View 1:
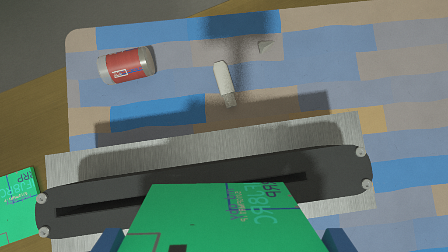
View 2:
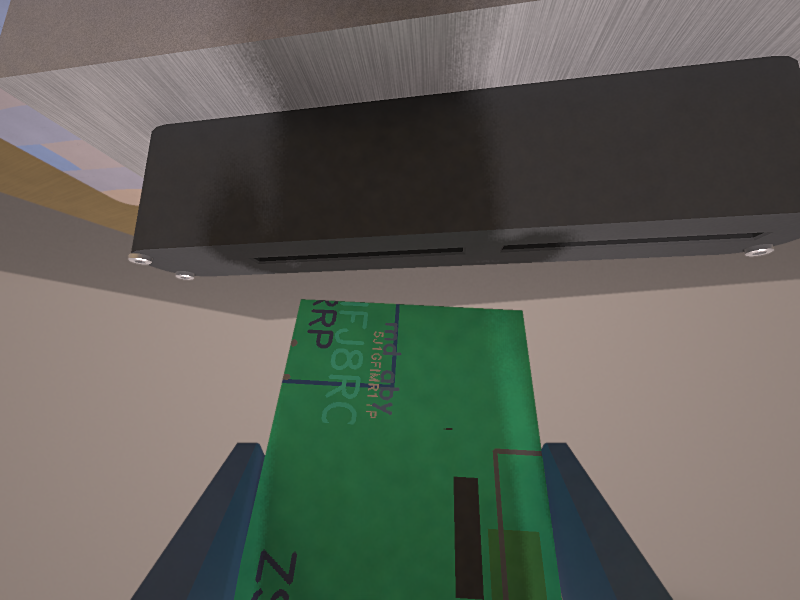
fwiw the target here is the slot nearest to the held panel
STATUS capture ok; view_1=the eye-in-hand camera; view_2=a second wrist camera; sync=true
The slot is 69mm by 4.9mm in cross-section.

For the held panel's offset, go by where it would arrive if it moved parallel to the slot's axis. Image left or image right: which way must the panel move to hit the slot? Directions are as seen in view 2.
Image left
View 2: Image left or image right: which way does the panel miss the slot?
Image right
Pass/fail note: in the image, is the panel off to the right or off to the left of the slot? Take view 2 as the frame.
Off to the right
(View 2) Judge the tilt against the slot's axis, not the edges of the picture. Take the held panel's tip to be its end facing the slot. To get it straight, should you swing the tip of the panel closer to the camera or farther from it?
closer
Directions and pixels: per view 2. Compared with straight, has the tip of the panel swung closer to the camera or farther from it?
farther
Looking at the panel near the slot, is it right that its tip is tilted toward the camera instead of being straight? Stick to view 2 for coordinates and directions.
No
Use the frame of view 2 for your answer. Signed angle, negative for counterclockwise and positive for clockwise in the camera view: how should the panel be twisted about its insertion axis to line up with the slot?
-8.2°
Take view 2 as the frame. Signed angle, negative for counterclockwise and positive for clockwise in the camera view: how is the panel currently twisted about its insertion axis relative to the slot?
8.2°
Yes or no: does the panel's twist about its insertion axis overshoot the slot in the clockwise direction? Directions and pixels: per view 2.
Yes
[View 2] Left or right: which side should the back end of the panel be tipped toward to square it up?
Right
